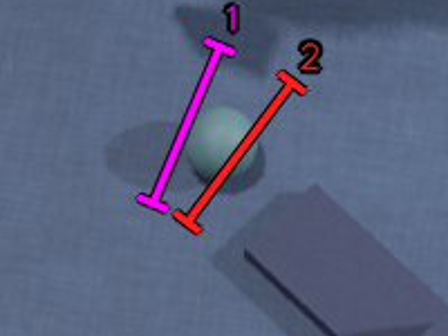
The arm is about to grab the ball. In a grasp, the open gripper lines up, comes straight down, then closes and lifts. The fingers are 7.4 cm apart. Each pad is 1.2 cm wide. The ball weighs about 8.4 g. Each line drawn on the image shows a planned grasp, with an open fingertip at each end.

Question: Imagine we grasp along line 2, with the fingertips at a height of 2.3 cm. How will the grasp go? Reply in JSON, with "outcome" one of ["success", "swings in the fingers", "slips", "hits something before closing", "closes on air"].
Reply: {"outcome": "slips"}
